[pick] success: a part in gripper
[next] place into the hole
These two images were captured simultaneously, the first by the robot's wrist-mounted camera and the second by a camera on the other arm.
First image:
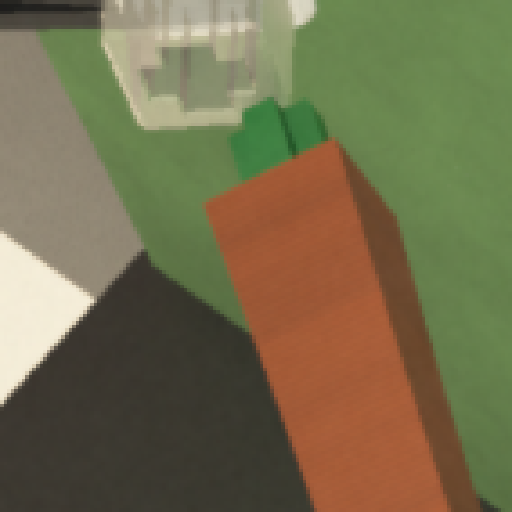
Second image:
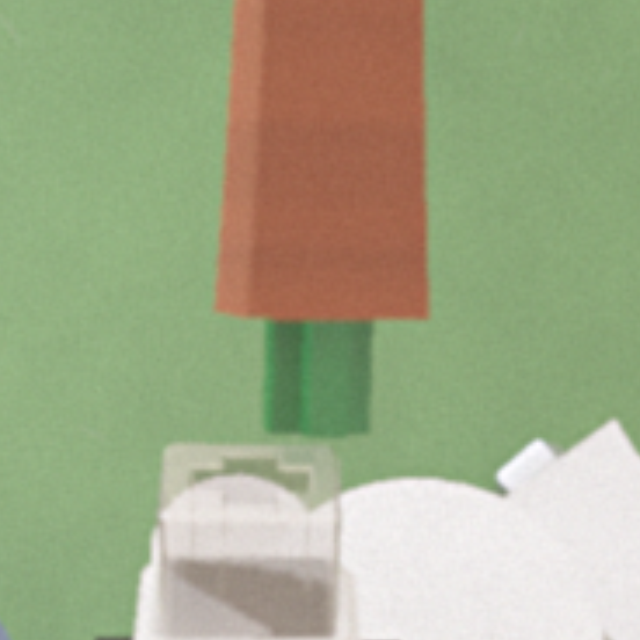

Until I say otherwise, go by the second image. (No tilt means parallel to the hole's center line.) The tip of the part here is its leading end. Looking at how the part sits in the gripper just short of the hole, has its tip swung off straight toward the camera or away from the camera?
Its tip has swung 17.4° toward the camera.
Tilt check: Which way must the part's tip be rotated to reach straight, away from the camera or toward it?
The tip must be rotated 17.4° away from the camera.
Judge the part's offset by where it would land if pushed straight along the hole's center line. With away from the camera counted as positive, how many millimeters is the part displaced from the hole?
4.7 mm
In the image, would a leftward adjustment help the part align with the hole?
Yes
